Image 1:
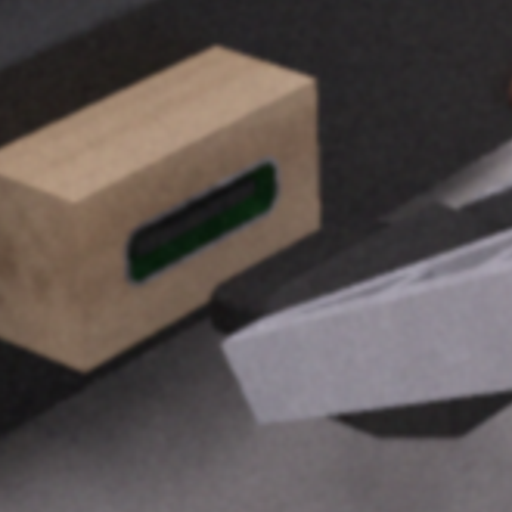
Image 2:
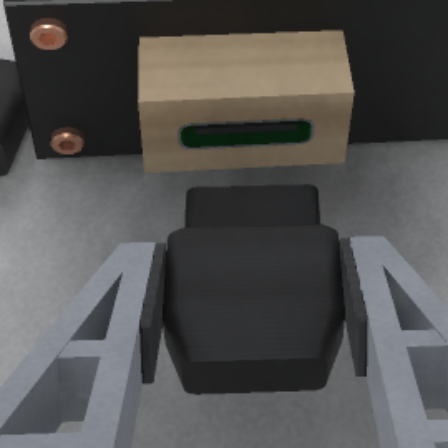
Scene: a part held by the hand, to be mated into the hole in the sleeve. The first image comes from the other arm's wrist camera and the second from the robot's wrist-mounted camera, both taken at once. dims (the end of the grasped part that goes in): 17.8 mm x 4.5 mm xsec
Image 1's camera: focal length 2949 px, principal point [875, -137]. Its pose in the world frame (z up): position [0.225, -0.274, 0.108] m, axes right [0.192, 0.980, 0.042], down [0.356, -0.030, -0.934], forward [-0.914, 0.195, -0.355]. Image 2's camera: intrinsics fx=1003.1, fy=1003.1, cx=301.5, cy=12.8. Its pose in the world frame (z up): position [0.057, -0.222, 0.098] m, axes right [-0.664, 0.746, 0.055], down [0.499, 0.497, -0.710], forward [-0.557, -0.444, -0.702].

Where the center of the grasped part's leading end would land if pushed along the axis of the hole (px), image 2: [248, 142]
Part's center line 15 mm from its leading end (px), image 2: [253, 292]
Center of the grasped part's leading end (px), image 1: [285, 269]
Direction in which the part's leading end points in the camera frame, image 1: [-0.82, -0.20, 0.53]
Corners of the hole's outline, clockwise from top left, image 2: [180, 125], [312, 119], [310, 141], [181, 147]
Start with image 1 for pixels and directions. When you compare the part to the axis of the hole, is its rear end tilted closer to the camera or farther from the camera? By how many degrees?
4 degrees closer
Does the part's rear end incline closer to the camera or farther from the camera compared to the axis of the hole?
Closer
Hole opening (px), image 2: [246, 133]
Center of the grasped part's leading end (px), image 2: [252, 194]
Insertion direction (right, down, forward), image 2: [-0.10, -0.70, 0.70]
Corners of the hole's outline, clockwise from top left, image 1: [126, 235], [275, 156], [277, 206], [129, 288]
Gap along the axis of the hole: 0.009 m
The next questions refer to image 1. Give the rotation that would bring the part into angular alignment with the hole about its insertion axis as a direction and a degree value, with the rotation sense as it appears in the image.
clockwise 2 deg
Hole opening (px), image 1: [204, 220]
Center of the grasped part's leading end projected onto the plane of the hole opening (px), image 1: [207, 240]
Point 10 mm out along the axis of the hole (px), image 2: [251, 193]
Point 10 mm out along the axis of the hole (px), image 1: [292, 253]
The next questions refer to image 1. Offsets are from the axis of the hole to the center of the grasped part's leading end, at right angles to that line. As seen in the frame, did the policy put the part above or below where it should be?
Below
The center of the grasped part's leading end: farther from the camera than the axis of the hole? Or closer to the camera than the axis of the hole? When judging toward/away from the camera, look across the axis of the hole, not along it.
Farther
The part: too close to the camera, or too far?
Too far
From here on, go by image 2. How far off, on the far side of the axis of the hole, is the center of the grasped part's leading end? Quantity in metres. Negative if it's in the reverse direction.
0.002
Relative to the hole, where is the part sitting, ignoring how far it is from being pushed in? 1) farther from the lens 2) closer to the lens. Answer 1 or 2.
1
